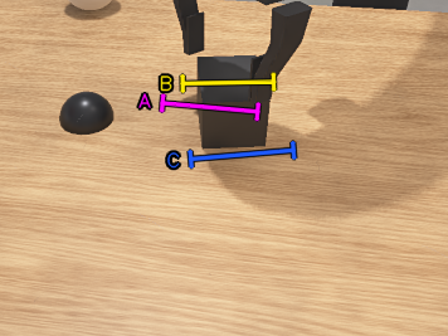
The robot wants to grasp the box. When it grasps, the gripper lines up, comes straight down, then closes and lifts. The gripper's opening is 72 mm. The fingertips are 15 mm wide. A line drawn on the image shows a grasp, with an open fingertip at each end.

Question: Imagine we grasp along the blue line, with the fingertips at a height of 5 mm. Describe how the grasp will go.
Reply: The fingers miss it, and close on air.
